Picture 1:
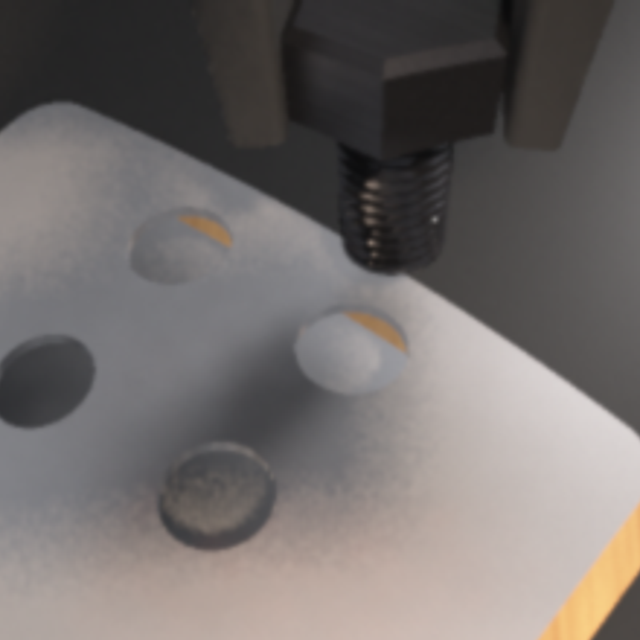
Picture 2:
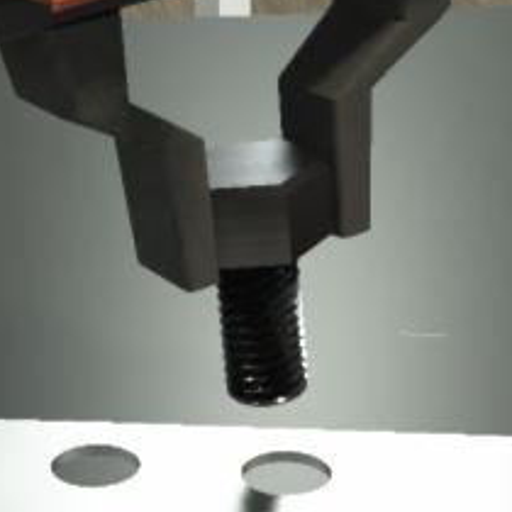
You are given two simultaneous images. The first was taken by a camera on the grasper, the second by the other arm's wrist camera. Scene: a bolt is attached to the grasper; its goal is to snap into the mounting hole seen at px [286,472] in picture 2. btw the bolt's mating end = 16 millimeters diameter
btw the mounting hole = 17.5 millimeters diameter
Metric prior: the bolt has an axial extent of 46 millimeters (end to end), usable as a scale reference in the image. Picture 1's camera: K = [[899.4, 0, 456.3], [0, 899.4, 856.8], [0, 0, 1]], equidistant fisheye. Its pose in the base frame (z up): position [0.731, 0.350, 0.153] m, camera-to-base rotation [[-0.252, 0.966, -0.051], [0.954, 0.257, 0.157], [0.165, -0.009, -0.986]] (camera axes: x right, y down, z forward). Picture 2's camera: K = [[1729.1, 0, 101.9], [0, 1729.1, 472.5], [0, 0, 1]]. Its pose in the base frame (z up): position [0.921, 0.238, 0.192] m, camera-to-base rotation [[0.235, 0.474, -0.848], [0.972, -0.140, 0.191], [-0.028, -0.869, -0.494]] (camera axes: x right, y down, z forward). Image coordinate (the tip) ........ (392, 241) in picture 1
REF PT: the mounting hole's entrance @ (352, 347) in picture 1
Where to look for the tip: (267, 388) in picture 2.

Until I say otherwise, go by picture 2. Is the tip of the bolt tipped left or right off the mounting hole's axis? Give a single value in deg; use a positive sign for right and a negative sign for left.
5
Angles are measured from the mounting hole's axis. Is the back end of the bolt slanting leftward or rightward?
It slants leftward.
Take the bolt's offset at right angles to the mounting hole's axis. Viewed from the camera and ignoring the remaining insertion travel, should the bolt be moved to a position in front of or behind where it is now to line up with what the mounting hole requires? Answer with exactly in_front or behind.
in_front
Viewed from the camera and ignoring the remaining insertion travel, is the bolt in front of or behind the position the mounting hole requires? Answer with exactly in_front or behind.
behind
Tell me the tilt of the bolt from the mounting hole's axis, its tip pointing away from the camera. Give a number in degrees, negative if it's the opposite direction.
1
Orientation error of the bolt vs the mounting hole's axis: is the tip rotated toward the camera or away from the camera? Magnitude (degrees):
away, 1°
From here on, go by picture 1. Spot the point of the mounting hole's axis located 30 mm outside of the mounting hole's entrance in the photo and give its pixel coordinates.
(368, 226)
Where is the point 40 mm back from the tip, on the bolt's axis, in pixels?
(399, 38)
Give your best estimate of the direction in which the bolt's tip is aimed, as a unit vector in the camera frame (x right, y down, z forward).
[-0.07, 0.04, 1.00]
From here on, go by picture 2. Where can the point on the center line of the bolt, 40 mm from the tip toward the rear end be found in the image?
(250, 194)
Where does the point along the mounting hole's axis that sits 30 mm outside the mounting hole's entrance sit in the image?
(290, 327)
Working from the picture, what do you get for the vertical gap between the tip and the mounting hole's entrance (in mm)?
10.2 mm
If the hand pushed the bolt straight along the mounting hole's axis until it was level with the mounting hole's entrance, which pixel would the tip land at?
(266, 435)
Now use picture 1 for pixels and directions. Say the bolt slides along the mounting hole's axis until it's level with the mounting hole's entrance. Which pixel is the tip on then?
(386, 279)
